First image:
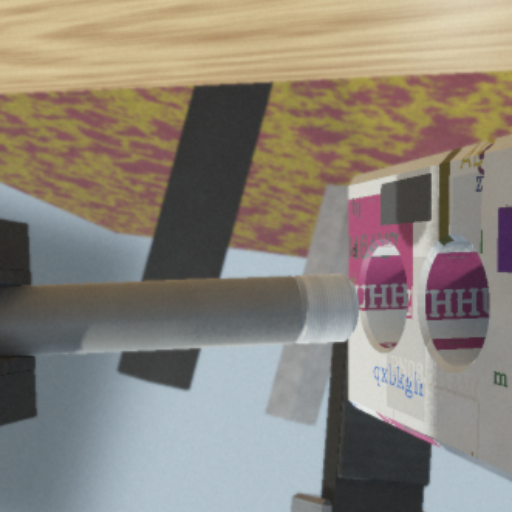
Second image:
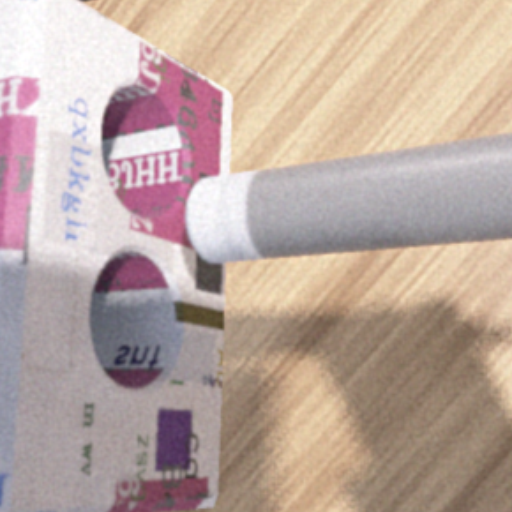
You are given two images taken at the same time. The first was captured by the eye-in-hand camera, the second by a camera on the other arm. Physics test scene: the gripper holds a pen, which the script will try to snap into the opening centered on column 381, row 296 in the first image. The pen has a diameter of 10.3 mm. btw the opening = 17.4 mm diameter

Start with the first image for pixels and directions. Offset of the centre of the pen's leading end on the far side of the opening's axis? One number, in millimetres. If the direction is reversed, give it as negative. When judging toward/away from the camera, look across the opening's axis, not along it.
-10.4

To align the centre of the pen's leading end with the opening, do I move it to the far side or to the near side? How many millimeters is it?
Far side, 10.4 mm

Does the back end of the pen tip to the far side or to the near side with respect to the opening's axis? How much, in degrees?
0 degrees

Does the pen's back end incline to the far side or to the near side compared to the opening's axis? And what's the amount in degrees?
0 degrees
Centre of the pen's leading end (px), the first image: [347, 307]
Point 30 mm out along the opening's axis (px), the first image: [203, 303]
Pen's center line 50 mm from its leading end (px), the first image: [16, 321]
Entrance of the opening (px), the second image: [148, 151]
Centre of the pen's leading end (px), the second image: [205, 221]
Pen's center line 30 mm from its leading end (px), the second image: [451, 193]
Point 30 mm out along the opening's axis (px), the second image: [364, 112]
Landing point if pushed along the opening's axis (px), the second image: [140, 229]
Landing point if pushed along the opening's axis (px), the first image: [411, 304]

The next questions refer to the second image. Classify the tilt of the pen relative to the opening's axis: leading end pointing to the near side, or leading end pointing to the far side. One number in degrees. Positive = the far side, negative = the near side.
0
